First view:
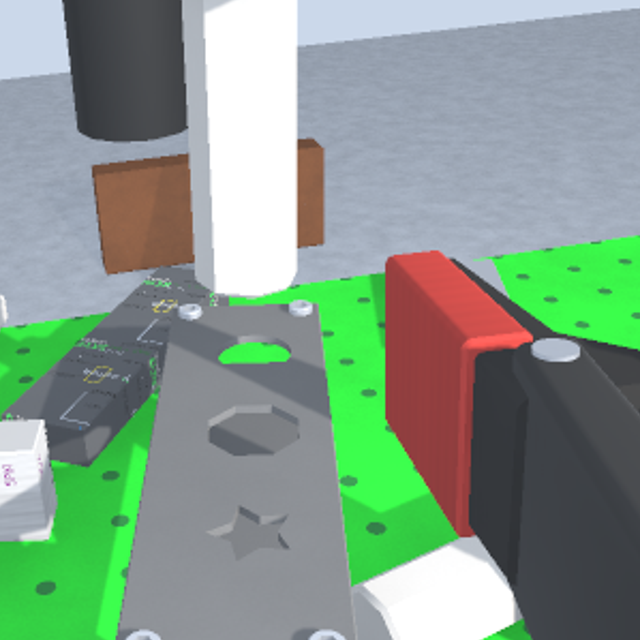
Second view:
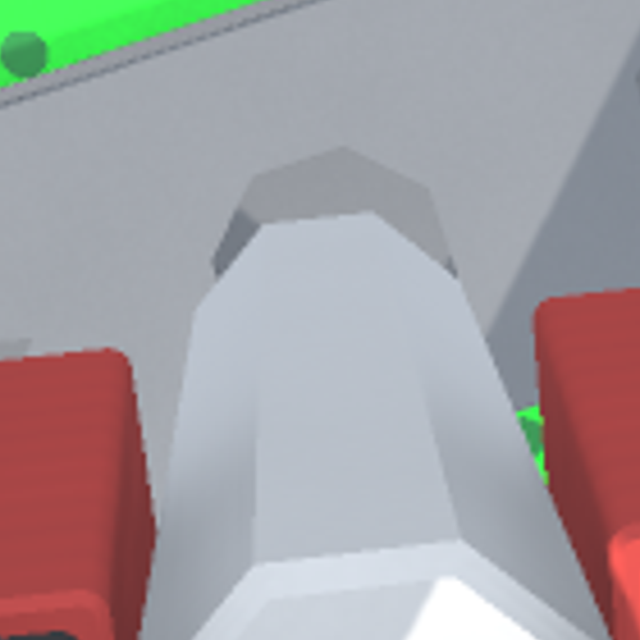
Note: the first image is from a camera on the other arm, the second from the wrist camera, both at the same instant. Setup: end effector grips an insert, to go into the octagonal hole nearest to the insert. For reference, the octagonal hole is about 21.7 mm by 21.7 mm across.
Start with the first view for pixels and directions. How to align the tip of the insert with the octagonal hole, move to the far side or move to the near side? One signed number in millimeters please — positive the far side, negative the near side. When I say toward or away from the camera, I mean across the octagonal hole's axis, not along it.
0.0
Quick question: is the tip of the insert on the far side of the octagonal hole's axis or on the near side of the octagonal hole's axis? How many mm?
0.0 mm
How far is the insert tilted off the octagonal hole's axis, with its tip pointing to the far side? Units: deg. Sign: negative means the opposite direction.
-1
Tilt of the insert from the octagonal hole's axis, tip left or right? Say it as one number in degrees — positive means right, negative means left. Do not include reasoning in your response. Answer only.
-1
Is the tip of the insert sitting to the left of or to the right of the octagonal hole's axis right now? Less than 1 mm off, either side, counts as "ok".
ok
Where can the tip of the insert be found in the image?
[246, 280]
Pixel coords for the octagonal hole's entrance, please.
[253, 429]
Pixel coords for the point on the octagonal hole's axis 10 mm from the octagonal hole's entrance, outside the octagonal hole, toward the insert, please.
[251, 393]
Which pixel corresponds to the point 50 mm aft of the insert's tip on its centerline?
[240, 49]
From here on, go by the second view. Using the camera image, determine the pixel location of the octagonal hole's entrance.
[335, 269]
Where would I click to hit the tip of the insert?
[333, 345]
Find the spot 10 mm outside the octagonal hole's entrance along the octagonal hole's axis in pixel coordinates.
[334, 286]
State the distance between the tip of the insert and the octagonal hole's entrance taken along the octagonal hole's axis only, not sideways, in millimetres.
39.2 mm
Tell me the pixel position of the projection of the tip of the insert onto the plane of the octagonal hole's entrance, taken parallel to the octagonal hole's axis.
[335, 269]
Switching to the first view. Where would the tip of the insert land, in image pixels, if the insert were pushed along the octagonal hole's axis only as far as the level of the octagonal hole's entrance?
[253, 429]
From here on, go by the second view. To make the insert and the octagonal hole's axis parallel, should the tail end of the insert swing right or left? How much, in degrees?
left, 2°
